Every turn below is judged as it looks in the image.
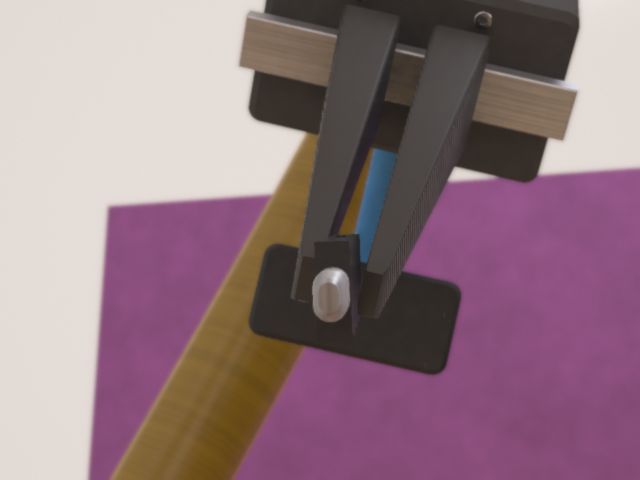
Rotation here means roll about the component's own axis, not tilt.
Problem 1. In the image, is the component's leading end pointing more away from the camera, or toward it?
toward
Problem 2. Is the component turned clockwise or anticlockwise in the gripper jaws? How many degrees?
anticlockwise, 15 degrees
